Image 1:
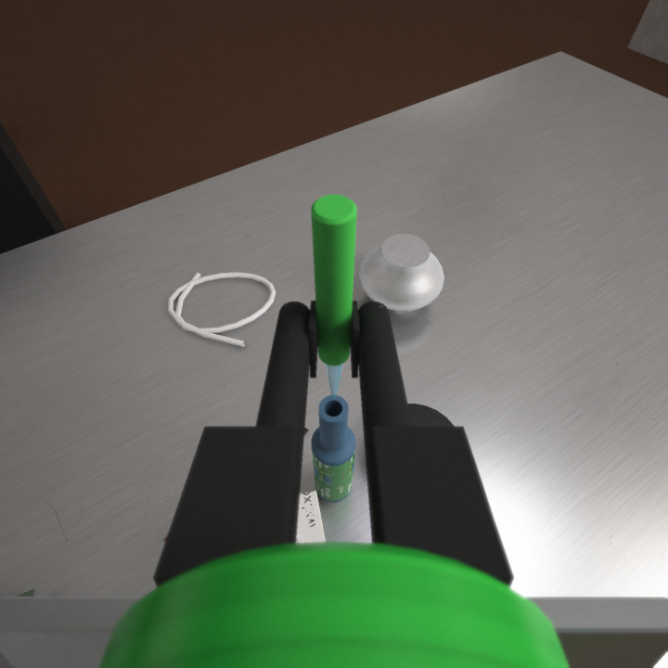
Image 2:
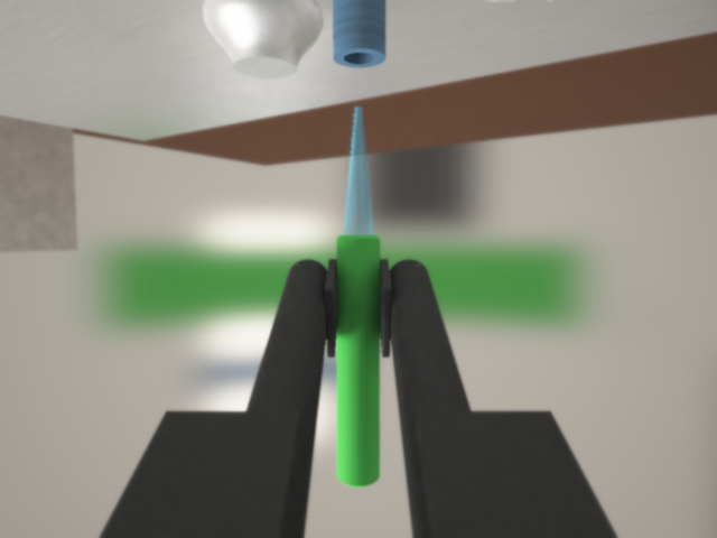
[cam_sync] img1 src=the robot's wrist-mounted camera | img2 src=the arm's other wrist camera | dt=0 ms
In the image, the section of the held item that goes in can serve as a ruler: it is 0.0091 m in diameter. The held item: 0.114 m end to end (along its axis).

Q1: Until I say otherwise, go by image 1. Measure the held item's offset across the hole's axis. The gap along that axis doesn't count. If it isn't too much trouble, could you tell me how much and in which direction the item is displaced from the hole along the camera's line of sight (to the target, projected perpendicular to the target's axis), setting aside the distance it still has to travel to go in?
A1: 1.0 mm toward the camera
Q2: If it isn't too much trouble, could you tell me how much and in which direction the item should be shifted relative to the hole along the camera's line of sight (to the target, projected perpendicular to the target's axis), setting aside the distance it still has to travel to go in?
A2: 1.0 mm away from the camera
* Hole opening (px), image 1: [333, 408]
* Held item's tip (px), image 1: [333, 396]
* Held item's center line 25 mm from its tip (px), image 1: [333, 370]
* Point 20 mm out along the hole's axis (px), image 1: [333, 389]
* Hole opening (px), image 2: [359, 58]
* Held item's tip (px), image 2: [358, 107]
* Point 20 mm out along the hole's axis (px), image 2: [359, 126]
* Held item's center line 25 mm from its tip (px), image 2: [358, 191]
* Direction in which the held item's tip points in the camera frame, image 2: [0.00, -1.00, -0.07]
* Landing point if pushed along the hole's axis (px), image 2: [358, 57]
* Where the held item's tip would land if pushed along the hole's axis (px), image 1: [333, 410]
